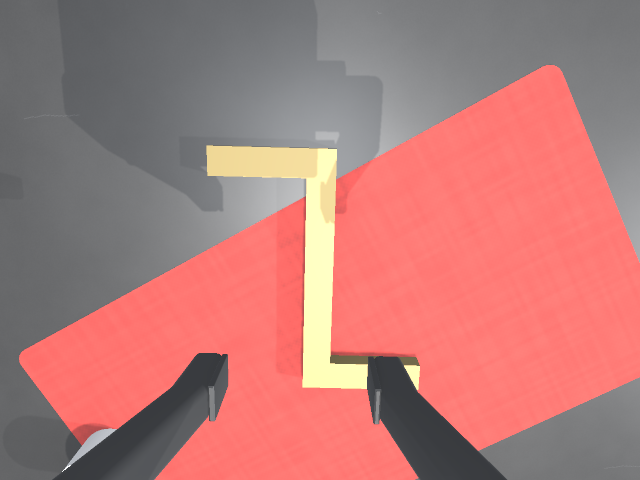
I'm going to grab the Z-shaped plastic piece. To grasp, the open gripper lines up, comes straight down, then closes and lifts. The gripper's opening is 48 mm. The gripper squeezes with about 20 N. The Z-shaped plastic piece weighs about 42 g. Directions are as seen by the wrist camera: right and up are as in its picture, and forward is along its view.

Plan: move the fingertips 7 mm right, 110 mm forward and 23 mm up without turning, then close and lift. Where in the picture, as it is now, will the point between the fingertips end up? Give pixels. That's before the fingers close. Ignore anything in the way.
(318, 276)

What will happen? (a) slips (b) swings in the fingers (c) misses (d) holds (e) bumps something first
d

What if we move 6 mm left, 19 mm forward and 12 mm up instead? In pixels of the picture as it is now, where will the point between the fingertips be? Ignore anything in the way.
(283, 325)

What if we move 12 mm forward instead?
(299, 361)

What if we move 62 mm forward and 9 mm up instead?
(304, 315)

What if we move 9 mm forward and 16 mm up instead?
(299, 319)
